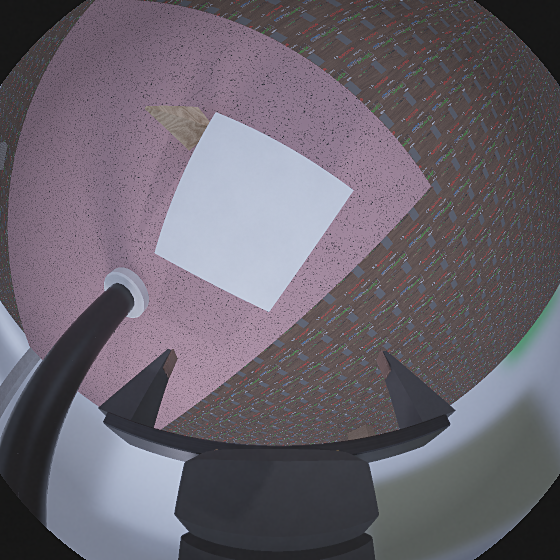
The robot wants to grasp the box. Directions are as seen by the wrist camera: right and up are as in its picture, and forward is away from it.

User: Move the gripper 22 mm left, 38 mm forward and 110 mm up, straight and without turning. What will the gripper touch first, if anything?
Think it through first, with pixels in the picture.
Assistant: Path of the gripper's tip: (277, 360) to (246, 181)
Height above the table: 188 mm to 103 mm
Nothing is in the way.
Answer: Nothing
